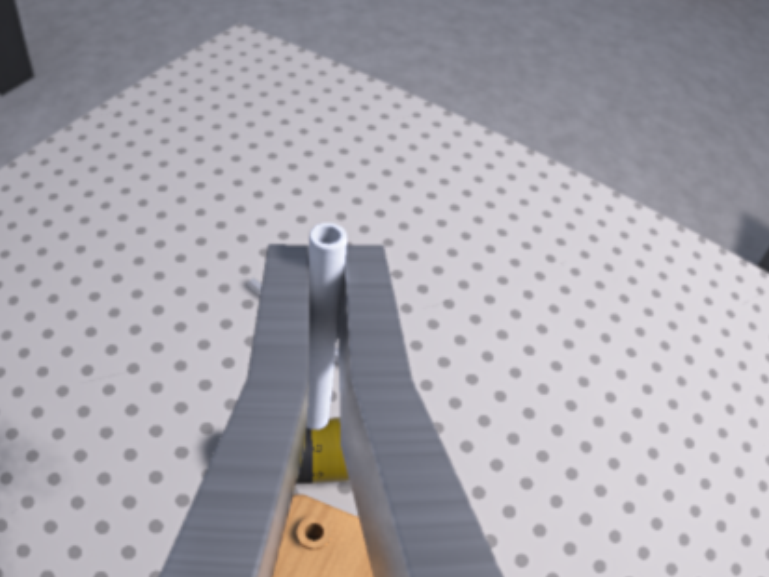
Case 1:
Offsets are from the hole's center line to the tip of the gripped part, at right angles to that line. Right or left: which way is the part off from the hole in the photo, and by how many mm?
Left, 3.7 mm

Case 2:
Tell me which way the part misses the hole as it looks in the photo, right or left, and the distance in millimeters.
Left, 3.7 millimeters

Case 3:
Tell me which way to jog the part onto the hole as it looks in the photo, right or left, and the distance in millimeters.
Right, 3.7 millimeters

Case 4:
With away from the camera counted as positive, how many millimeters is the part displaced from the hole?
1.8 mm

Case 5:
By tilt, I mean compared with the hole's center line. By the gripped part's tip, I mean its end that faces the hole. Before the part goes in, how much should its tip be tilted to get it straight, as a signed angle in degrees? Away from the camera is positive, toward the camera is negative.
+3°

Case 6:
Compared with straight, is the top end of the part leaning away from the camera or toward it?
Away

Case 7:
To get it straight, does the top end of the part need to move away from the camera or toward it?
Toward
